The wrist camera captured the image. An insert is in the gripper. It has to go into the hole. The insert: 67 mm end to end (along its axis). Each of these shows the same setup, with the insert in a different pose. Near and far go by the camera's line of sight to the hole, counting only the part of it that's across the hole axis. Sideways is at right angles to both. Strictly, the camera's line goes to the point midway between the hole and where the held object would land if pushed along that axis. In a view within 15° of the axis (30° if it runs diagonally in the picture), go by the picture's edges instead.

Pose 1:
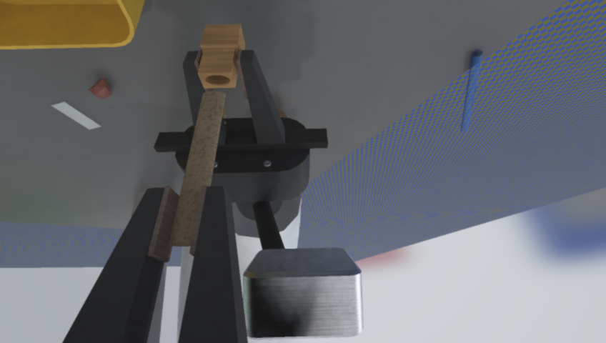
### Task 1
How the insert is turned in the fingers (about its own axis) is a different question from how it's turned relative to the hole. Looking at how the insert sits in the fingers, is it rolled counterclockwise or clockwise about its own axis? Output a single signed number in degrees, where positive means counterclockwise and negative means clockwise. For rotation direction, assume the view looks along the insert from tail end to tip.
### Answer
0

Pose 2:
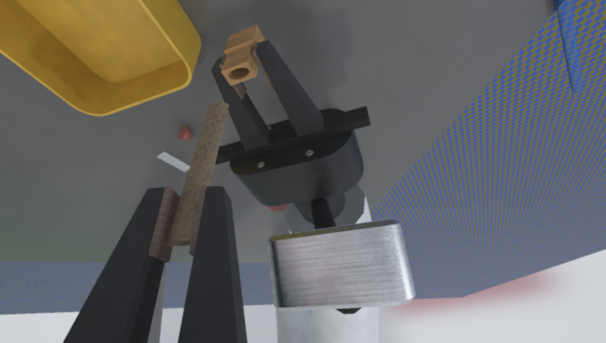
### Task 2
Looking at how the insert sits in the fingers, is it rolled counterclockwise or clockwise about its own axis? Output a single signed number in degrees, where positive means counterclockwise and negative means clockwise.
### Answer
11

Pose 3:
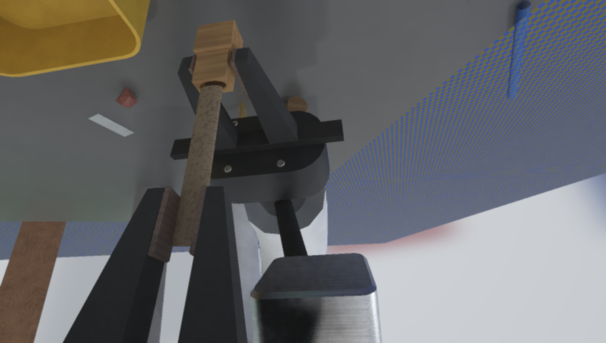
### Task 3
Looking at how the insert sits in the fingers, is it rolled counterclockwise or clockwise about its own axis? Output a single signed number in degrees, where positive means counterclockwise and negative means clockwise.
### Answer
9

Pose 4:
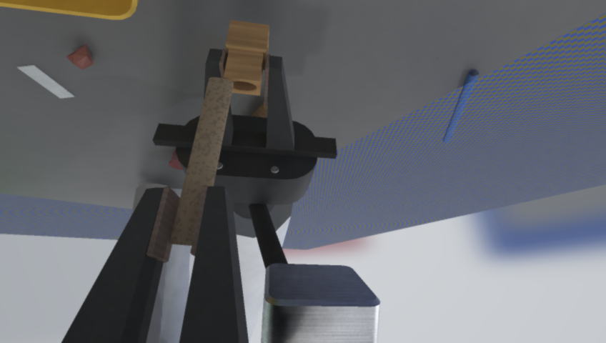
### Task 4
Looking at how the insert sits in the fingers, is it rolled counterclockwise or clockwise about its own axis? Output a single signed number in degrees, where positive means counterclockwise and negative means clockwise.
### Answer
-11

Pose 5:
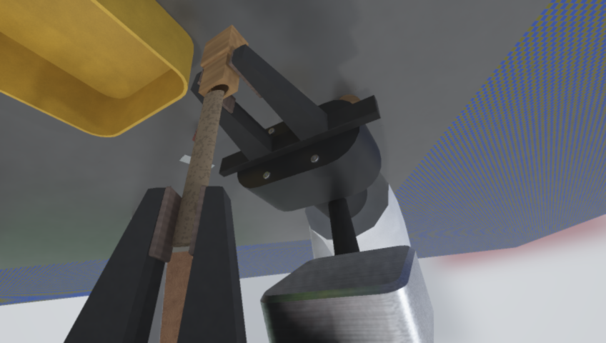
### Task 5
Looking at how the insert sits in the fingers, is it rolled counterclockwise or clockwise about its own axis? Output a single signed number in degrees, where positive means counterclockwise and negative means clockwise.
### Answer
20

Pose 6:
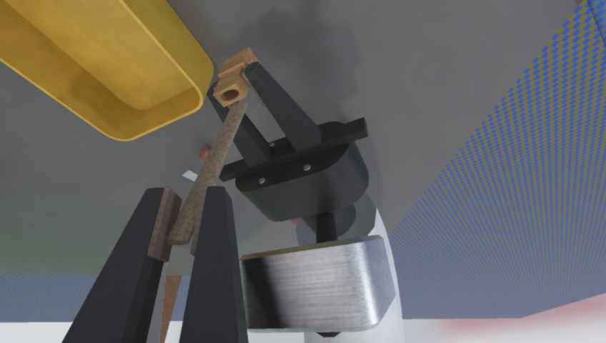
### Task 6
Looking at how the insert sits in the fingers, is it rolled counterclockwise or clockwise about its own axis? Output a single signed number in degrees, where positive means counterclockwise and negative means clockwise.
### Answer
27

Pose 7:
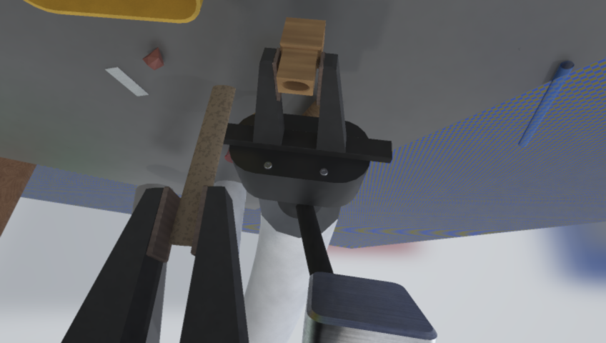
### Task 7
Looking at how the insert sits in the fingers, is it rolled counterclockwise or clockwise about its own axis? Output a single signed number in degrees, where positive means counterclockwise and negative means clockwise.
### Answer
0

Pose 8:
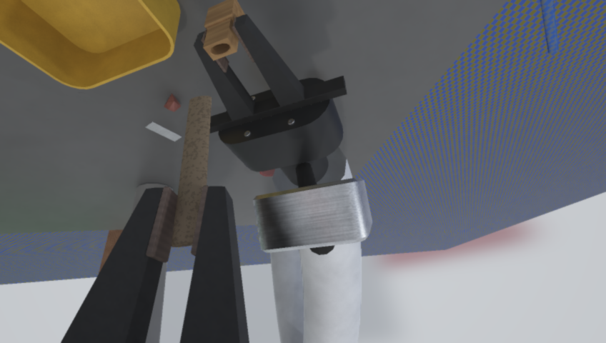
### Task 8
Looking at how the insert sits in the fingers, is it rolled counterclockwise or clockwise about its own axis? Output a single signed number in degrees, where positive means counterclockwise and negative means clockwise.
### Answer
6
